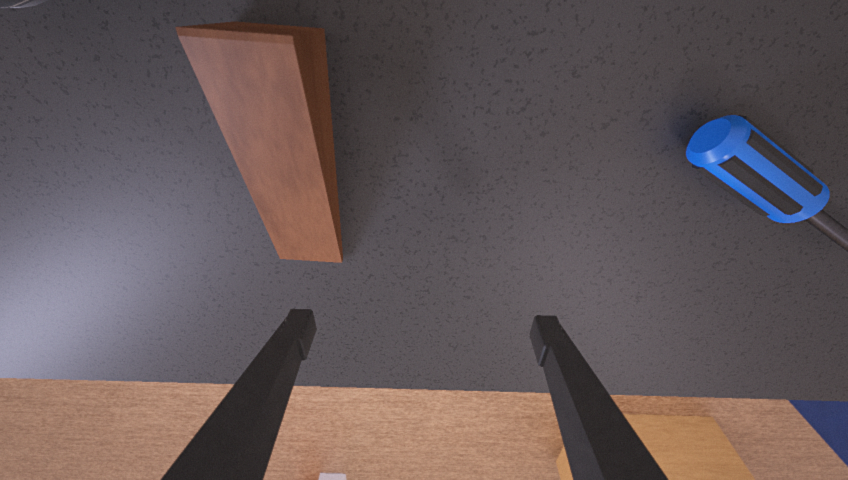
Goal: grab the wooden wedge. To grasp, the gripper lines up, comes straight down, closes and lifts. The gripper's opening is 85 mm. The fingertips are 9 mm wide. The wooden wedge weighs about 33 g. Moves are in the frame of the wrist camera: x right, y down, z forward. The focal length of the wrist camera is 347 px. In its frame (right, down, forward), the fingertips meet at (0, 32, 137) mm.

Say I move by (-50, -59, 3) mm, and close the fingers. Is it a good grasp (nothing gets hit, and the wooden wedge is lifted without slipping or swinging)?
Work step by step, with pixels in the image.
Open fingertips: (193, 171) and (404, 176)
Their height above the table: 8 mm
Way in: clear.
The fingers overlap it by 11 mm from their tips.
Width at the pads: 29 mm
Once gripped, the pads press on it head-on.
Weight: about 33 g
Center of mass: (284, 139), 15 mm horizontally from the middle of where it's gripped
The pads can hold that.
Answer: Yes

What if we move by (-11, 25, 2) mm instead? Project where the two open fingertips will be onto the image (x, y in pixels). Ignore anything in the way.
(290, 380) and (503, 386)

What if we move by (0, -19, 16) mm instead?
(326, 268) and (519, 273)

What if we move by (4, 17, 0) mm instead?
(324, 363) and (540, 368)

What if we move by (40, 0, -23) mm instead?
(416, 335) and (676, 342)
